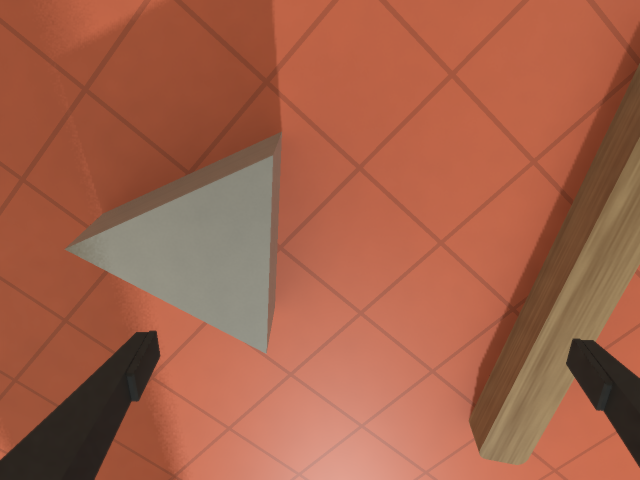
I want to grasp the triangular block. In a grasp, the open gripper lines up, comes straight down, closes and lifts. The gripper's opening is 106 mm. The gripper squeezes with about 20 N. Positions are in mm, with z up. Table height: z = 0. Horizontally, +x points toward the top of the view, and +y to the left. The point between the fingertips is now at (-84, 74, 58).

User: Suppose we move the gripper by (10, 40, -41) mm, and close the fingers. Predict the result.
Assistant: It's held firmly, and lifts cleanly.

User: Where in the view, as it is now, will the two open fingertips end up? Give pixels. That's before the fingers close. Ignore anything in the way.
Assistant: (71, 238) and (396, 243)

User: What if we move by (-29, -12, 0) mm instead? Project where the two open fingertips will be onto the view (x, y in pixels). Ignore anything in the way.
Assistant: (213, 425) and (589, 433)

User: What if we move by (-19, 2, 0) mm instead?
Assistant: (161, 399) and (546, 407)

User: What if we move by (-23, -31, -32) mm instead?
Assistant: (288, 340) and (605, 346)

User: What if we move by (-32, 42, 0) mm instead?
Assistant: (28, 432) and (396, 440)

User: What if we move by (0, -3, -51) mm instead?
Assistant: (210, 254) and (513, 259)

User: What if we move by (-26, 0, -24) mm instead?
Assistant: (192, 362) and (520, 369)
